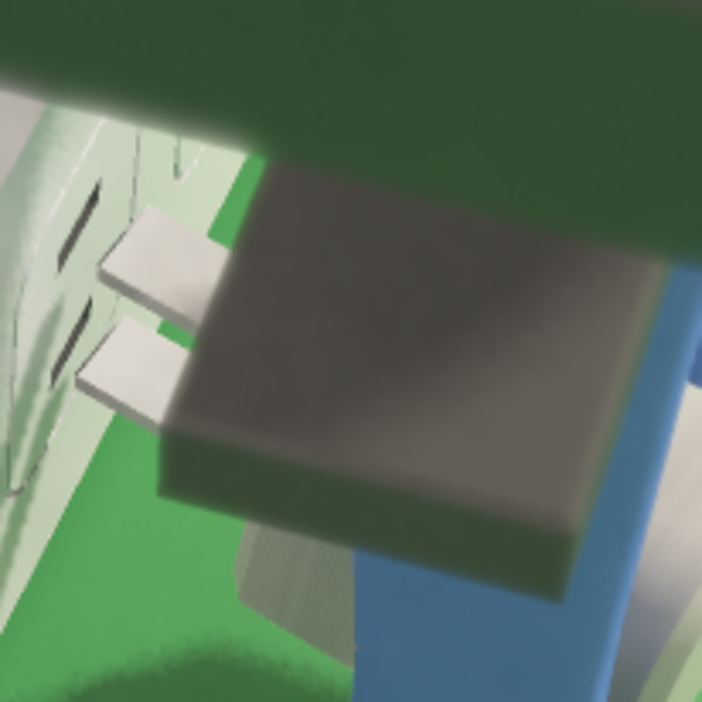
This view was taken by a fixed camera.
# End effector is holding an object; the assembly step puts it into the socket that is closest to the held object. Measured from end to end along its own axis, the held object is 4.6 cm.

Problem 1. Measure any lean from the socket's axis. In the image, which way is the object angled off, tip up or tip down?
Tip up
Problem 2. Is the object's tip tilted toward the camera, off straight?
No.
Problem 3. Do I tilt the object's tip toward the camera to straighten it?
Yes.
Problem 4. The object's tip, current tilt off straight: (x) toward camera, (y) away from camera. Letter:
y
